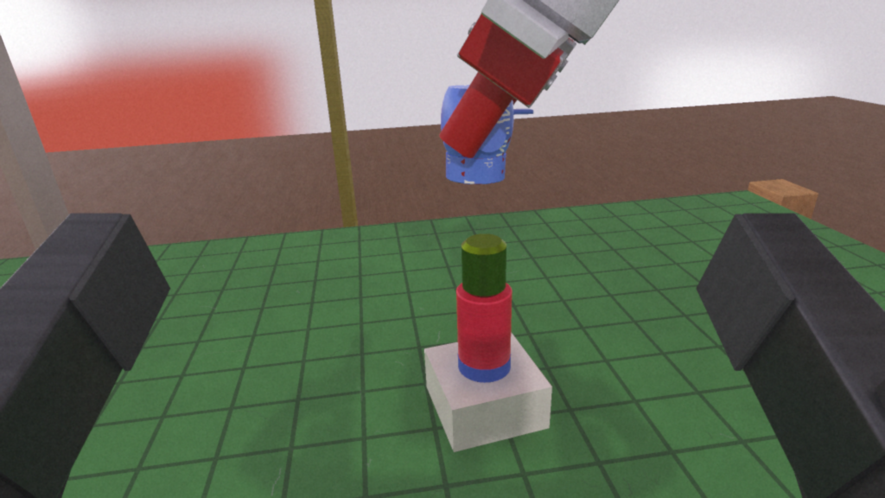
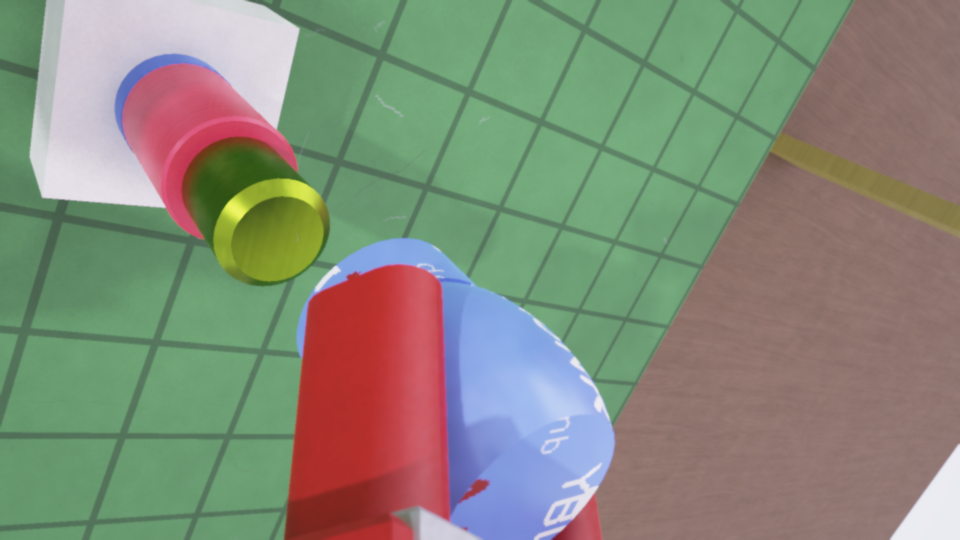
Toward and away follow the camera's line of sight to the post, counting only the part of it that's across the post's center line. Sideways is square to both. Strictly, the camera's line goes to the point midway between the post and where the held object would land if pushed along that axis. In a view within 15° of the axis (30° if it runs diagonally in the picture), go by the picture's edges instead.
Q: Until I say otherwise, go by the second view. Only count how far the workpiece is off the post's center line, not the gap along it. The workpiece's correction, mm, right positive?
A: -4.3 mm
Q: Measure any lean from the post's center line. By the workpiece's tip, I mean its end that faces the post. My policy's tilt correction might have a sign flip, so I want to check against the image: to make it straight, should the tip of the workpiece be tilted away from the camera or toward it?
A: The tip should be tilted away from the camera.
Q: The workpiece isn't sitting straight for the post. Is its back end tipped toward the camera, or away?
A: Away
